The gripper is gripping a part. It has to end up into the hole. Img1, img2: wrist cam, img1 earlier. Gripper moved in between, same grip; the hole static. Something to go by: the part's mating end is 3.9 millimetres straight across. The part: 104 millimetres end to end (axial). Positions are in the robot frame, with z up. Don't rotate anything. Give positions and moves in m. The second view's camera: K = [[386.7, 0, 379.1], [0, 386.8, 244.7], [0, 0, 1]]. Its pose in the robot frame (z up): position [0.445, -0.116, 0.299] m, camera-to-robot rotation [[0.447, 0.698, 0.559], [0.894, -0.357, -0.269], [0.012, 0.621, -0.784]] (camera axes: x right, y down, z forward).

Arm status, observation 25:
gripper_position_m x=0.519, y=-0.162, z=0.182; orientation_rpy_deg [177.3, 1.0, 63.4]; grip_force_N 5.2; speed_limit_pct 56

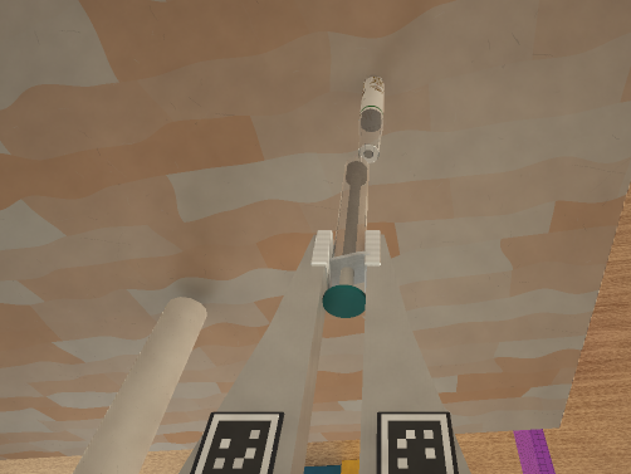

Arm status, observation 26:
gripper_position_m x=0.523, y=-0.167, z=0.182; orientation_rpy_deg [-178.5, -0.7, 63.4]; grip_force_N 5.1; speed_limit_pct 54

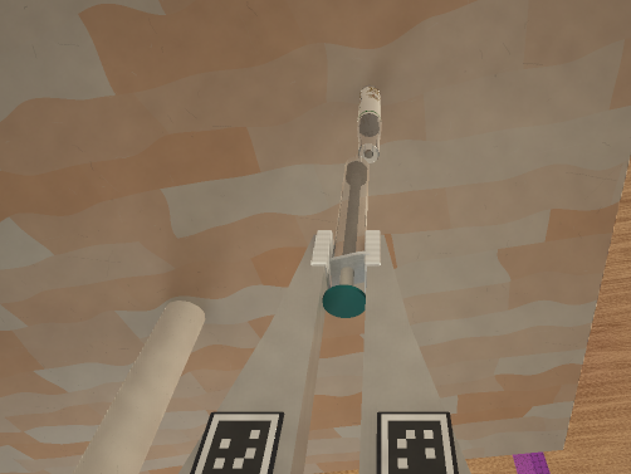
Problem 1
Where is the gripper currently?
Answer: x=0.523, y=-0.167, z=0.182

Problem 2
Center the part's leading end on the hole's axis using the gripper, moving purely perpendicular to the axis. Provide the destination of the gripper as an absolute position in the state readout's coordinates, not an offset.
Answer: x=0.525, y=-0.161, z=0.182

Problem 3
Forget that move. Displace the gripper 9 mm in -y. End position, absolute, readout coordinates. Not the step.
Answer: x=0.523, y=-0.176, z=0.182
